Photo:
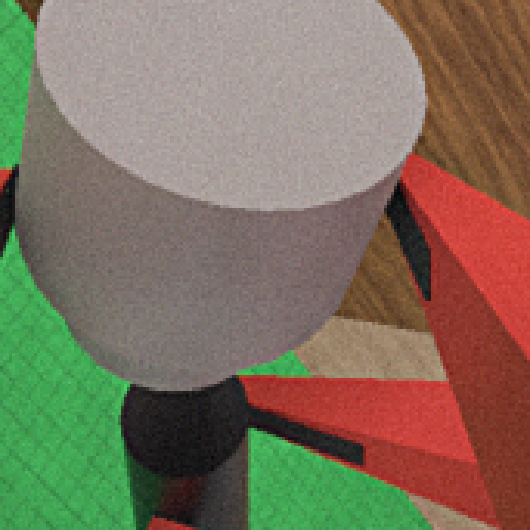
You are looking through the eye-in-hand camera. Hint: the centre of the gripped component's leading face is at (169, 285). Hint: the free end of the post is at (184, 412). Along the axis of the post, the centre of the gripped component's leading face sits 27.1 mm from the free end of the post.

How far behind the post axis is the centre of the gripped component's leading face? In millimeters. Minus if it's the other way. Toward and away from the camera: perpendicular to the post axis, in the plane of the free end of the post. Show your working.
Leading end at (169, 285), post at (184, 412)
Gap along the axis ≈ 27.1 mm
Pushed straight on, it lands at (177, 385)
Its miss has a component of 27.5 px away from the viewer
Scale that way ≈ 5.97 px/mm
Offset = 27.5 / 5.97 = 4.6 mm
Final answer: +4.6
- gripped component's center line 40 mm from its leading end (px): (223, 94)
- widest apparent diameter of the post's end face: 132 px
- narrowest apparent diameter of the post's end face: 123 px
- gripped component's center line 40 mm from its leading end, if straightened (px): (152, 88)
